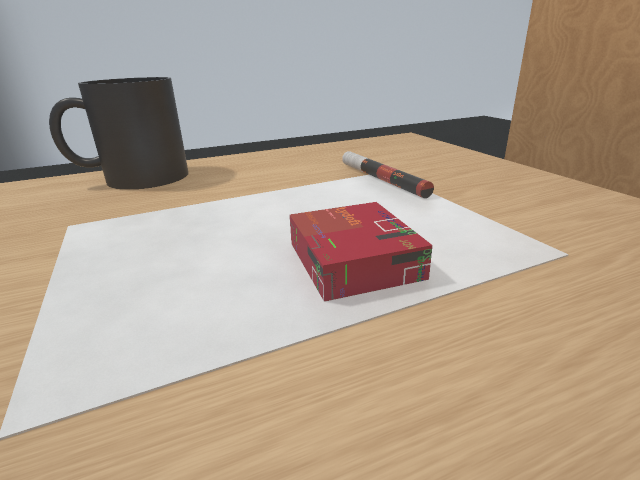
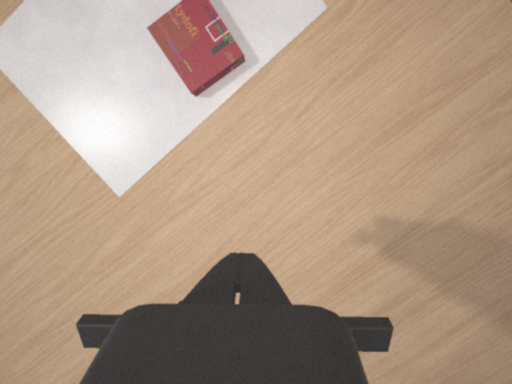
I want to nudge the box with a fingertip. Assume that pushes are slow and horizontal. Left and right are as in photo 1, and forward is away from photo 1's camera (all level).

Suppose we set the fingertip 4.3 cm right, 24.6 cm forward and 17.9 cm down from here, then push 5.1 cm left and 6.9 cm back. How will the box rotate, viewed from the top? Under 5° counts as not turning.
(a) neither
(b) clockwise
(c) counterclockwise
c
